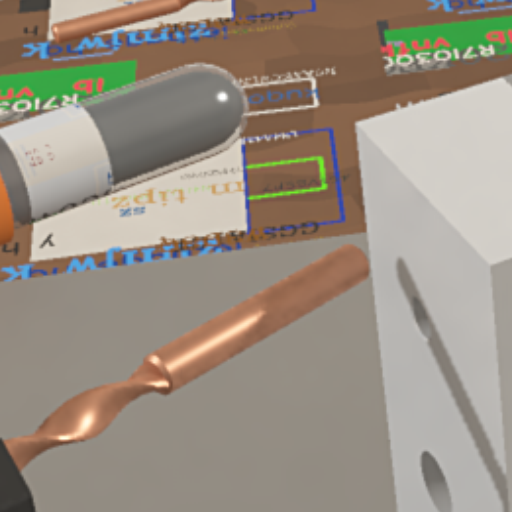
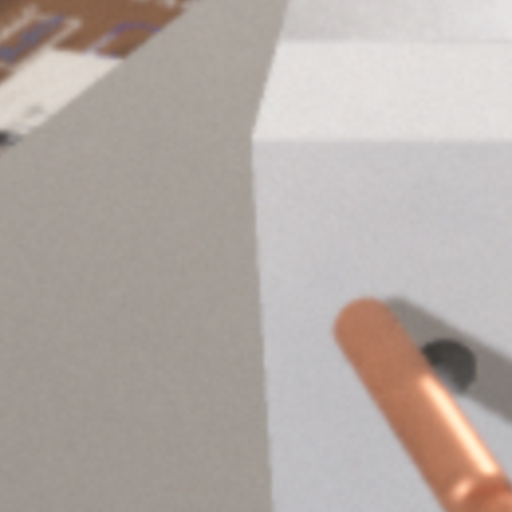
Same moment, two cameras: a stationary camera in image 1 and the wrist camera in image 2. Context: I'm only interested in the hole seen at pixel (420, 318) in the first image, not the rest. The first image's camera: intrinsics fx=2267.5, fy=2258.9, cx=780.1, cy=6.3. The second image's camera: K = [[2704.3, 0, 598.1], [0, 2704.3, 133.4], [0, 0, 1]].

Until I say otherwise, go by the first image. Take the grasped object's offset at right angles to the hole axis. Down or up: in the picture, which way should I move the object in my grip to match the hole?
down

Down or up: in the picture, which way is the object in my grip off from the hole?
up

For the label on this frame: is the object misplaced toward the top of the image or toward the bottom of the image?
Top

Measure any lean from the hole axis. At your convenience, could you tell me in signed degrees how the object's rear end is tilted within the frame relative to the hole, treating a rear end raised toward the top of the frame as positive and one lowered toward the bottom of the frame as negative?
-9°

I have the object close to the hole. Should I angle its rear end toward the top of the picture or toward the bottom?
Top

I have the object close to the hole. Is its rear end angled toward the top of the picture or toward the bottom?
Bottom

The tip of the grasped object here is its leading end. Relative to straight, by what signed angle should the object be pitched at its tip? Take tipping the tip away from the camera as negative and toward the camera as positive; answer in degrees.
+18°

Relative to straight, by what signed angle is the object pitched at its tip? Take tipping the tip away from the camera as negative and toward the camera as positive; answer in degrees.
-18°

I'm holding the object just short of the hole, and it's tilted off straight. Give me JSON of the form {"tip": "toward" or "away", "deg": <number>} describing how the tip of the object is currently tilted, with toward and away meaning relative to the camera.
{"tip": "away", "deg": 18}

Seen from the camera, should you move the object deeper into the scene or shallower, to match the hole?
Shallower
